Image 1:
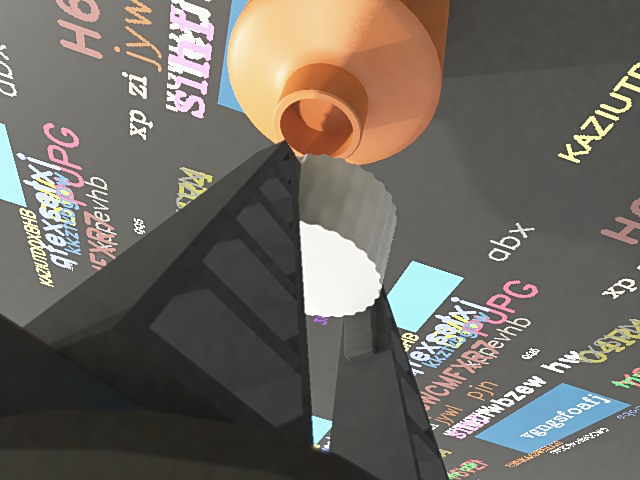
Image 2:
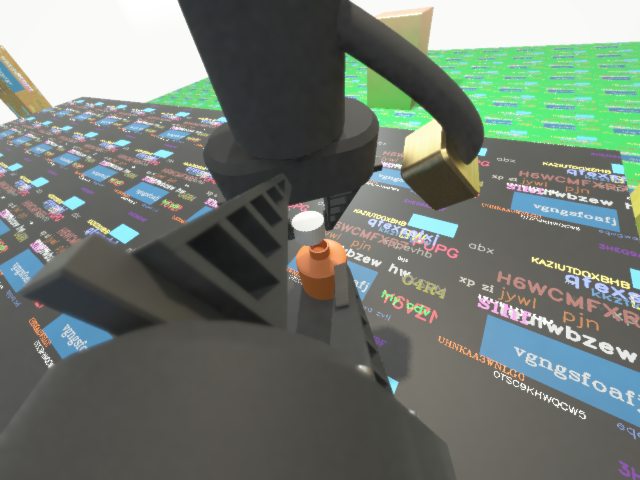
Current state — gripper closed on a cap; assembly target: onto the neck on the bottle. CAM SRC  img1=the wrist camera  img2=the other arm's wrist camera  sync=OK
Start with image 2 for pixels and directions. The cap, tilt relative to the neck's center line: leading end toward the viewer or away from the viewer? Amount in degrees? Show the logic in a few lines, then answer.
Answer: If it were straight, the cap would be seen about 46° from end-on
It's seen about 49° from end-on
Its rear end leans 49 - 46 = 3° away from the viewer, so its leading end points toward the viewer
=> toward, 3 degrees
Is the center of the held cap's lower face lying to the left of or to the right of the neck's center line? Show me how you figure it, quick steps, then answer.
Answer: Leading end at [310, 235], neck at [318, 245]
Gap along the axis ≈ 19.3 mm
Pushed straight on, it lands at [313, 249]
Its miss has a component of 6.1 px to the left
Scale that way ≈ 1.04 px/mm
Offset = 6.1 / 1.04 = 5.9 mm
=> left
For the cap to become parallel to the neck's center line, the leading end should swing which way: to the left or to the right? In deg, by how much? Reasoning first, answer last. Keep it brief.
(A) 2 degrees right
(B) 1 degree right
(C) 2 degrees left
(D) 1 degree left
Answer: Leading end at [310, 235]
10 mm back along its center line: [308, 226]
If it were straight, that would be at [308, 227]
The difference has a component of 0.3 px to the right
At about 1.15 px/mm, that's 0.3 / 1.15 = 0.3 mm
Its rear end leans asin(0.3 / 10) = 2° that way, so its leading end points to the left
=> A
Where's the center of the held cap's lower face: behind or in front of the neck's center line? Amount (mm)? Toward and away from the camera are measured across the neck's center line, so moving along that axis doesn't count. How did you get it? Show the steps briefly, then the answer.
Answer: Image 2: leading end at [310, 235], neck at [318, 245]
Image 1: leading end at [327, 207], neck at [316, 130]
Let g be the gap along the axis, d the offset away from image 2's camera, and s the offset to the right in image 2
s ≈ -5.9 mm
In image 2 it looks 10.2 mm out along the axis: 0.69 g + 0.72 d + 0.01 s = 10.2
In image 1 it looks 7.0 mm across the axis (right is positive): -0.76 d - 0.65 s = 7.0
Solving: g = 19.2 mm, d = -4.2 mm
=> in front, 4.2 mm
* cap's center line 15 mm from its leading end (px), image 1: [308, 265]
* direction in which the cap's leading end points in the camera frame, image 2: [0.12, 0.73, 0.67]
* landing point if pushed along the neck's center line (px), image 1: [344, 146]
